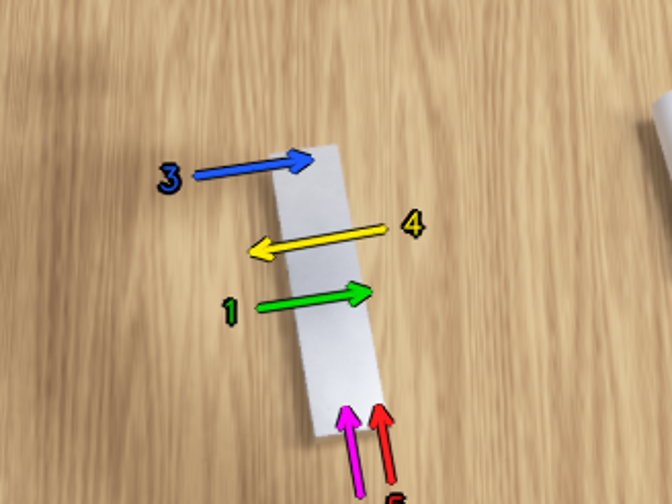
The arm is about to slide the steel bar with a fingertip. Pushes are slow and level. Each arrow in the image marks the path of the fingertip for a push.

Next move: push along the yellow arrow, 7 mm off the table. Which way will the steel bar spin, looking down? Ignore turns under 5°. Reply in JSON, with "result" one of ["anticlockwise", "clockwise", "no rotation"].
{"result": "anticlockwise"}
